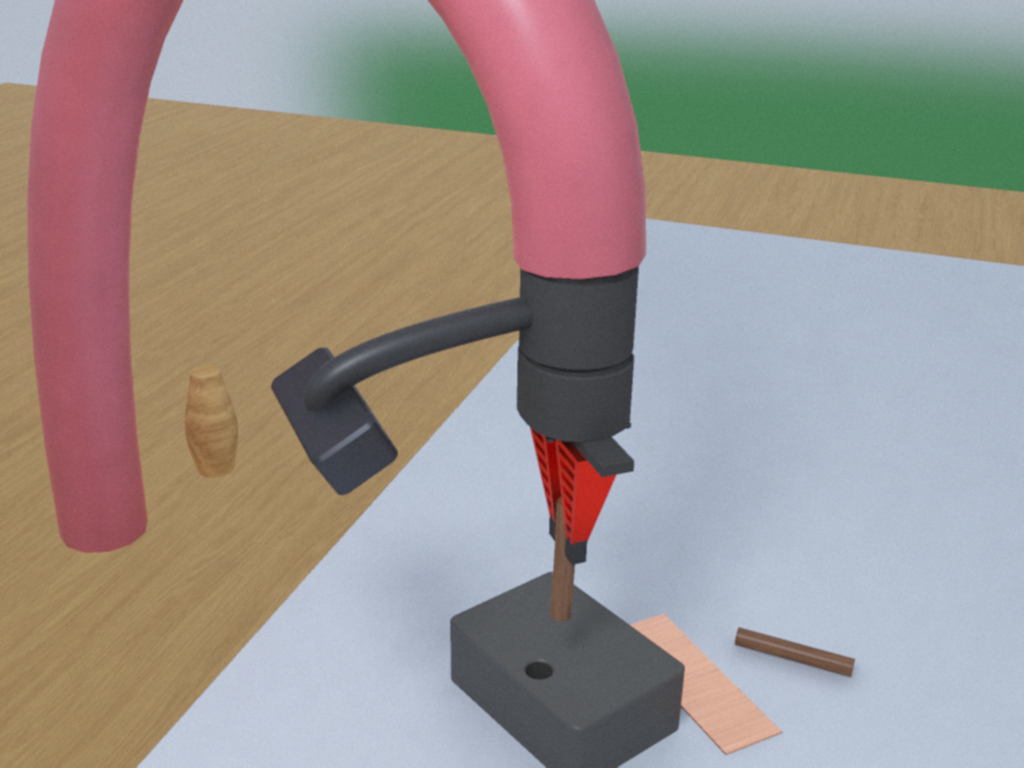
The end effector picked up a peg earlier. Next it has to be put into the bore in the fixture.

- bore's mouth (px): (539, 669)
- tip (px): (560, 614)
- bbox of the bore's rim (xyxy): [525, 660, 552, 678]
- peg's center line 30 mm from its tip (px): (564, 563)
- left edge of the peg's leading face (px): (550, 613)
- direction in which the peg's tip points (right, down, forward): [-0.04, 0.90, 0.44]

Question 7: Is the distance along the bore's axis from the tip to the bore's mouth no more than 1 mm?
no
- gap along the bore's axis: 30.9 mm
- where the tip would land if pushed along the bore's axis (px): (558, 664)

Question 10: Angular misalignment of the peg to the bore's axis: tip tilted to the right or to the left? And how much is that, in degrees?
left, 1°

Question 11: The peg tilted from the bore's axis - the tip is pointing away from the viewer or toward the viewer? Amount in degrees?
toward, 1°

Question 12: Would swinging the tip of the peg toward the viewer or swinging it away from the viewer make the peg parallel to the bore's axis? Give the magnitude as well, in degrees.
away, 1°

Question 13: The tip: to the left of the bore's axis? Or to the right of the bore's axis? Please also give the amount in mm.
right, 9.7 mm

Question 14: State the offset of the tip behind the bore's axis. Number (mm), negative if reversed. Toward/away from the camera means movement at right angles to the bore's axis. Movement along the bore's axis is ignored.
+4.1
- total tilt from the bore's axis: 1°
